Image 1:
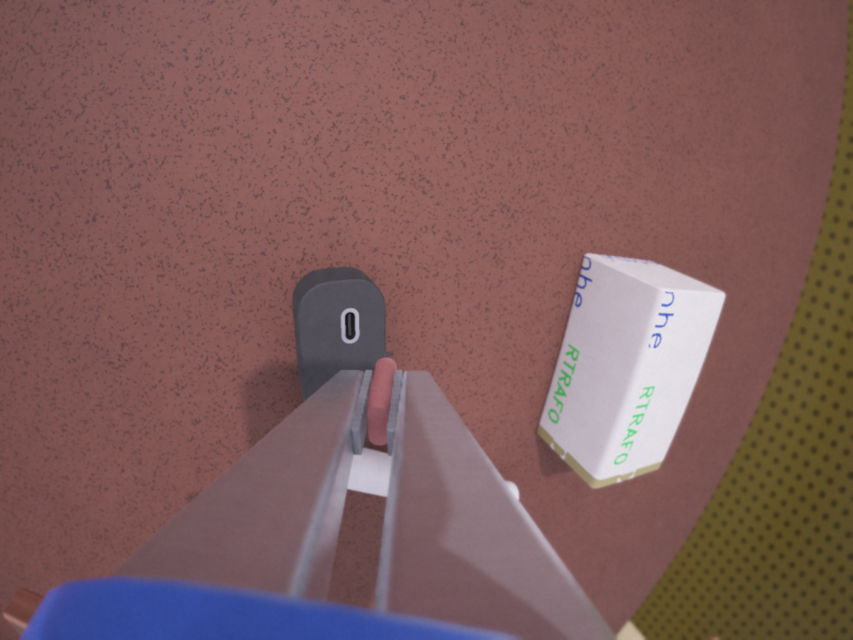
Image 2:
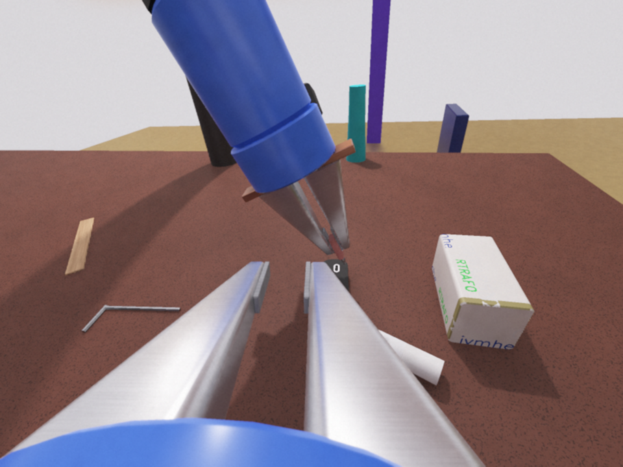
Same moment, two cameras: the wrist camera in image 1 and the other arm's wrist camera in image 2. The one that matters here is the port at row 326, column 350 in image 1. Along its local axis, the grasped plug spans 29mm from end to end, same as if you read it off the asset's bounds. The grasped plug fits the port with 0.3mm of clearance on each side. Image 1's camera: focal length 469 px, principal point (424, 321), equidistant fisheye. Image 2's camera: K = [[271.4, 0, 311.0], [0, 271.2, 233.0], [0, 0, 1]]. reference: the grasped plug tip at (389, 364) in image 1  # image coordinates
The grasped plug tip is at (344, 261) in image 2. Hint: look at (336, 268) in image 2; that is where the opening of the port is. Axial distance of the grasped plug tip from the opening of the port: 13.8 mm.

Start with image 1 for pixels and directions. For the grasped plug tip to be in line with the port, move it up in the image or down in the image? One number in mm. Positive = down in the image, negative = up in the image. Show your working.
Tip at (389, 364), port at (350, 326)
Gap along the axis ≈ 13.8 mm
Pushed straight in, it lands at (374, 343)
Its miss has a component of 21.0 px down in the image
Scale that way ≈ 3.08 px/mm
Offset = 21.0 / 3.08 = 6.8 mm
Answer: -6.8
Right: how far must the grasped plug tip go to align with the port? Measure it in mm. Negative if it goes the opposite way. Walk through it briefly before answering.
Tip at (389, 364), port at (350, 326)
Gap along the axis ≈ 13.8 mm
Pushed straight in, it lands at (374, 343)
Its miss has a component of 23.7 px right
Scale that way ≈ 3.33 px/mm
Offset = 23.7 / 3.33 = 7.1 mm
Answer: -7.1
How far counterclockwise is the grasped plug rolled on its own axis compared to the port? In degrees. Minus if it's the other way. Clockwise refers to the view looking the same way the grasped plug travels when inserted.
2
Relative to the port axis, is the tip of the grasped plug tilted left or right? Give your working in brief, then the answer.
Tip at (389, 364)
20 mm back along its center line: (382, 404)
If it were straight, that would be at (414, 402)
The difference has a component of 31.2 px left
At about 4.08 px/mm, that's 31.2 / 4.08 = 7.6 mm
Its tail end leans asin(7.6 / 20) = 22° that way, so its tip points right
Answer: Right
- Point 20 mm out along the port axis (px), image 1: (368, 356)
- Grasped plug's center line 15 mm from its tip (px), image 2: (337, 249)
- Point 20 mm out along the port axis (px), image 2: (336, 251)
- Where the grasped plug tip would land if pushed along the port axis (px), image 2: (344, 272)
